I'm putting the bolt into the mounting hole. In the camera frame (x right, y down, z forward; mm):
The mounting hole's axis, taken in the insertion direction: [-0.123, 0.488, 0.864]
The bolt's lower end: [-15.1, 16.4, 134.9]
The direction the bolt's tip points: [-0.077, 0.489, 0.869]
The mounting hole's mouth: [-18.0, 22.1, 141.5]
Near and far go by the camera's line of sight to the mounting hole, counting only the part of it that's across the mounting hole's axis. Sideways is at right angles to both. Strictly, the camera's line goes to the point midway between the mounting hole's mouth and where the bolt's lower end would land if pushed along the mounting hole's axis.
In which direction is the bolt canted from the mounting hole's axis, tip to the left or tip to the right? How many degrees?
3° right
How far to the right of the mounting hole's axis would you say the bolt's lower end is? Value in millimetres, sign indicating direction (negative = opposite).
2
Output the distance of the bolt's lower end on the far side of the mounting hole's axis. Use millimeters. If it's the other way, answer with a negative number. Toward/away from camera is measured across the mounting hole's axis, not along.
2
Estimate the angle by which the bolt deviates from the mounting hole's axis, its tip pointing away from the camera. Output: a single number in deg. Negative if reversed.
0
